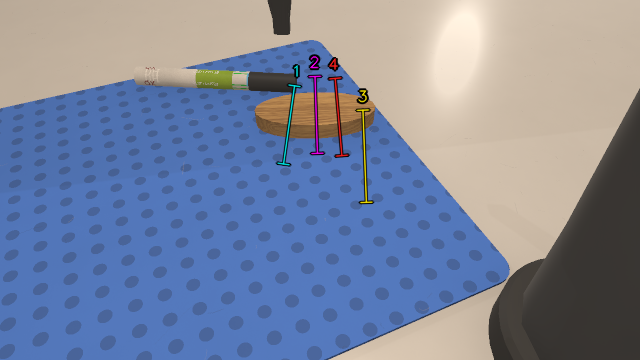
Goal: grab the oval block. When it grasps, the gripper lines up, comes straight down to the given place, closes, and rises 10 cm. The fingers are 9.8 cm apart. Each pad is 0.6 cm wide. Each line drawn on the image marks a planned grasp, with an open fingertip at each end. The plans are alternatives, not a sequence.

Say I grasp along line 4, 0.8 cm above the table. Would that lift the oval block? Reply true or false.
true

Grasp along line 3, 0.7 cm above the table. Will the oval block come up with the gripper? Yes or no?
No
